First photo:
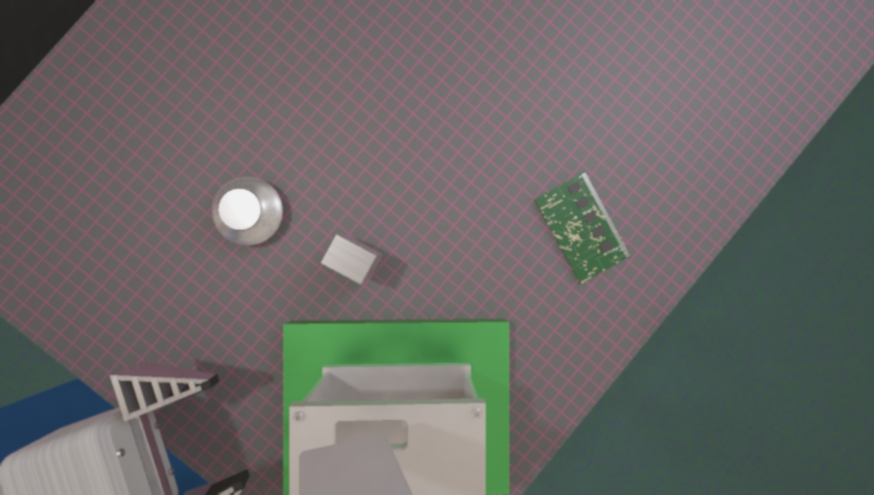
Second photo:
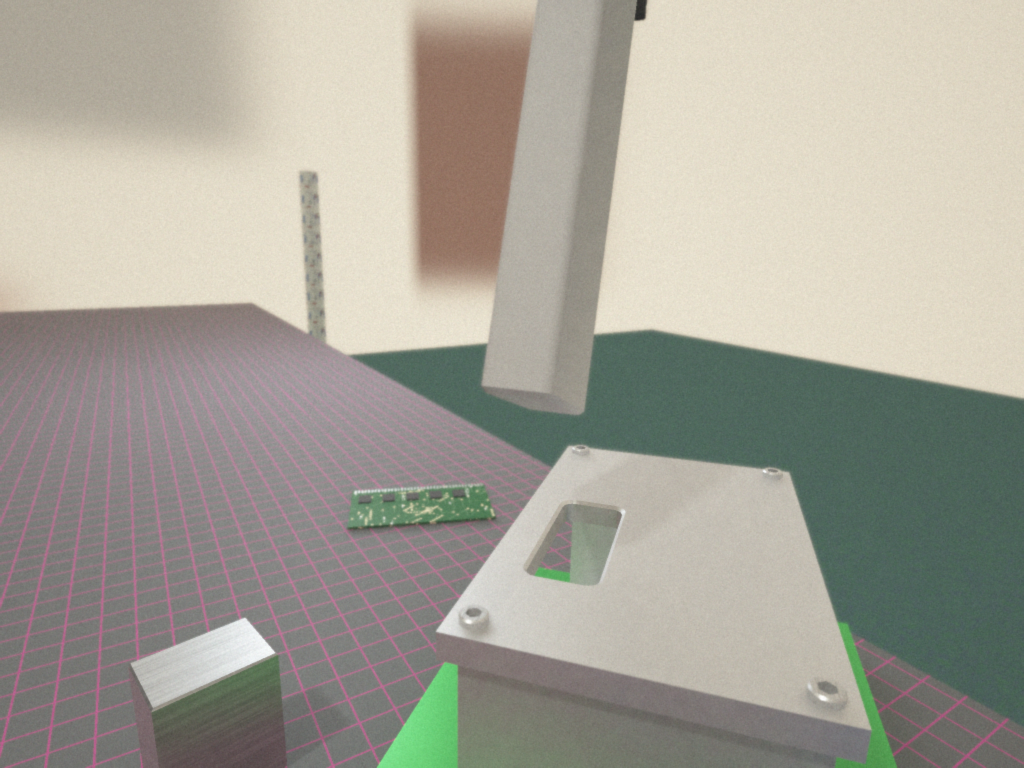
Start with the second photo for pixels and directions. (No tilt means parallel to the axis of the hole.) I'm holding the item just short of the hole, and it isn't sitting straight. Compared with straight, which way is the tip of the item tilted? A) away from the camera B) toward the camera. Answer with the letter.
B

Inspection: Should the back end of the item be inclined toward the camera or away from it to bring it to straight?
The back end should be inclined 20° toward the camera.

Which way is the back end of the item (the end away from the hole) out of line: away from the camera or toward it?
Away from the camera

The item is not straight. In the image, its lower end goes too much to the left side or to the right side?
left

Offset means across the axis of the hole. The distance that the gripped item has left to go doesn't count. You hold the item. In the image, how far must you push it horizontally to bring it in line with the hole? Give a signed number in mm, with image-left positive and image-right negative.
-11.2 mm

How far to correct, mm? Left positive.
-11.2 mm

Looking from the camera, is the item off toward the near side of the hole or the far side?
Near side

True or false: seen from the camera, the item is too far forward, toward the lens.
True

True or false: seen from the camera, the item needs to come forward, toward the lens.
False
